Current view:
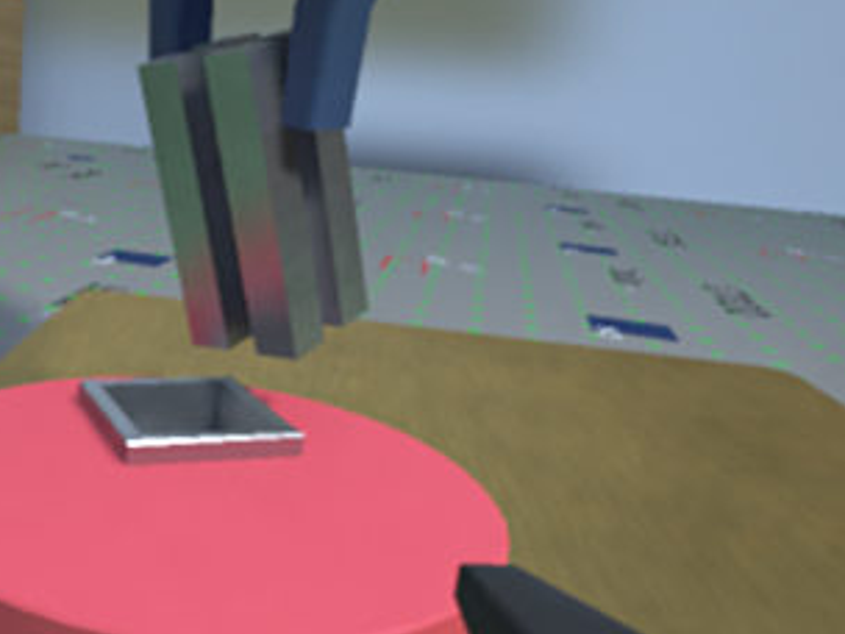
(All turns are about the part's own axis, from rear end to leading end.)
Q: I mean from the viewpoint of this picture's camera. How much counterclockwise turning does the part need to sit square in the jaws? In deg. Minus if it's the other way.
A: -9

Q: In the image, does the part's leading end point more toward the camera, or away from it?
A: away
